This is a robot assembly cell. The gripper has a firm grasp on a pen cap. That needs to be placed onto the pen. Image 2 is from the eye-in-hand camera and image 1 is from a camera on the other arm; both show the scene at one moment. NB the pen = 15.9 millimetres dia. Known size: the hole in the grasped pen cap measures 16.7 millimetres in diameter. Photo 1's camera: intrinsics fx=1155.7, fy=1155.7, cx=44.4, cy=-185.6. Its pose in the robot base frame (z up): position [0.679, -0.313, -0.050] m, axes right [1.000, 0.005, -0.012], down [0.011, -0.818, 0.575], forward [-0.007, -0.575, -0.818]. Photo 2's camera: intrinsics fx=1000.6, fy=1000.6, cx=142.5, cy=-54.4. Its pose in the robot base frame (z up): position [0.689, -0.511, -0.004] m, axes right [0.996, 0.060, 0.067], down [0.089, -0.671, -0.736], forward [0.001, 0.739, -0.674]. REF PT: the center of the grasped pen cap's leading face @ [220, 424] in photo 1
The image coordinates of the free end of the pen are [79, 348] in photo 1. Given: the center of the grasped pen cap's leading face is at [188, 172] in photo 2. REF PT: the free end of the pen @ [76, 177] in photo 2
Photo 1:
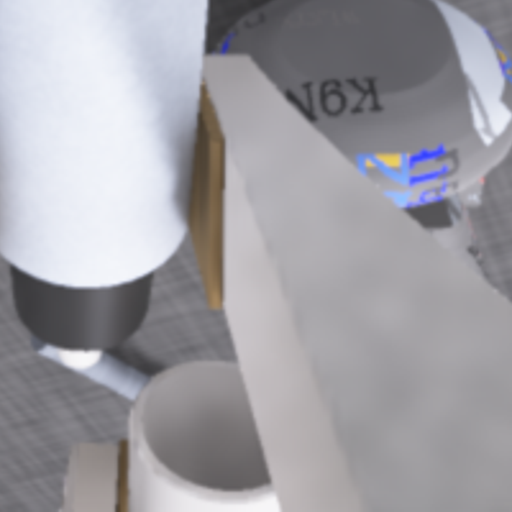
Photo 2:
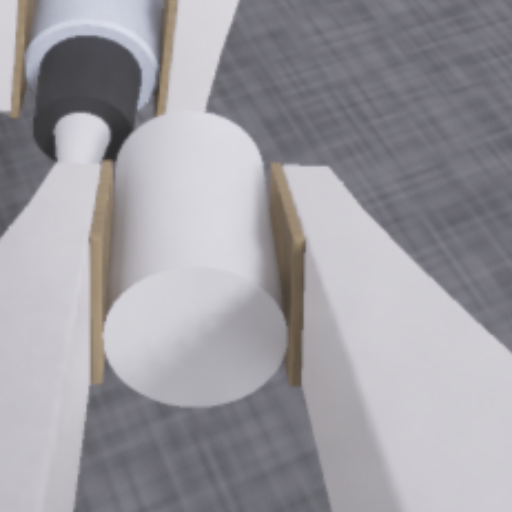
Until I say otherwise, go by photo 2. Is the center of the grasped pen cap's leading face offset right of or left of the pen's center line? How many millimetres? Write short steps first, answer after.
Leading end at [188, 172], pen at [76, 177]
Gap along the axis ≈ 3.4 mm
Pushed straight on, it lands at [189, 153]
Its miss has a component of 110.6 px right
Scale that way ≈ 7.44 px/mm
Offset = 110.6 / 7.44 = 14.9 mm
Answer: 14.9 mm right

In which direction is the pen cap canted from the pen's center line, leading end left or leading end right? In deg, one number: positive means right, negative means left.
-1

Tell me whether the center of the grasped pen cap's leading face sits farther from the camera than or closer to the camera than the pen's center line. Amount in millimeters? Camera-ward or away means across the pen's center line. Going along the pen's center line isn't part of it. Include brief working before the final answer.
Photo 2: leading end at [188, 172], pen at [76, 177]
Photo 1: leading end at [220, 424], pen at [79, 348]
Let g be the gap along the axis, d the offset away from photo 2's camera, and s the offset to the right in photo 2
s ≈ 14.9 mm
In photo 2 it looks -2.4 mm out along the axis: 0.74 g + 0.68 d - 0.05 s = -2.4
In photo 1 it looks 6.6 mm out along the axis: 0.62 g - 0.78 d - 0.02 s = 6.6
Solving: g = 3.4 mm, d = -6.1 mm
Answer: 6.1 mm closer

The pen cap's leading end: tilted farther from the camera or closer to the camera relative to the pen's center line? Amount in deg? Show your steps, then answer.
Leading end at [188, 172]
20 mm back along its center line: [193, 281]
If it were straight, that would be at [187, 304]
The difference has a component of 20.8 px closer to the camera
At about 5.69 px/mm, that's 20.8 / 5.69 = 3.7 mm
Its back end leans asin(3.7 / 20) = 11° that way, so its leading end points farther from the camera
Answer: 11 deg farther

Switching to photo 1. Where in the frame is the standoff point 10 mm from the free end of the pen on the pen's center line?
[77, 409]

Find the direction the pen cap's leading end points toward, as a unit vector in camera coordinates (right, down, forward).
[-0.01, -0.96, -0.28]

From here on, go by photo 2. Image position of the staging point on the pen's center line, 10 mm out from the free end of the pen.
[68, 235]

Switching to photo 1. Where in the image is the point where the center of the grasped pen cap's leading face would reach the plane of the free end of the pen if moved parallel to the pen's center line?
[223, 403]
